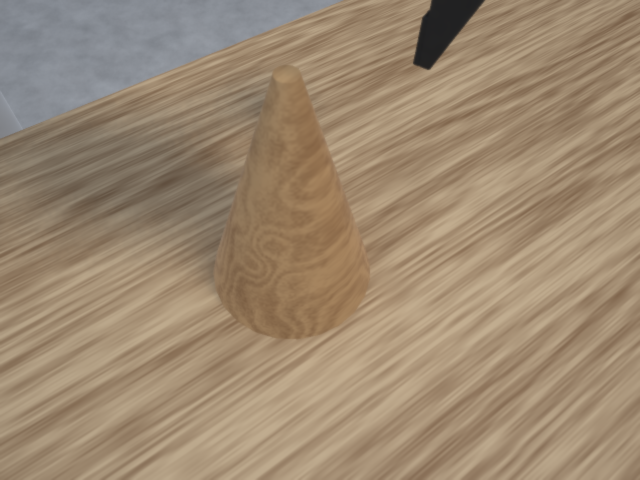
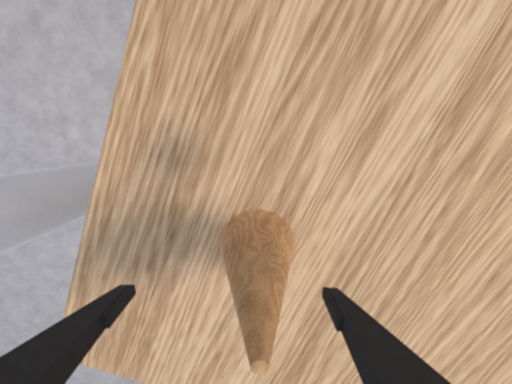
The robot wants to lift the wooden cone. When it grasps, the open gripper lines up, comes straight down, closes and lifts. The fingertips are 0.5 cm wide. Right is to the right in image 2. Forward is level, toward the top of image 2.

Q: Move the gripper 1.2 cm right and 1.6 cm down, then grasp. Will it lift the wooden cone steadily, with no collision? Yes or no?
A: No
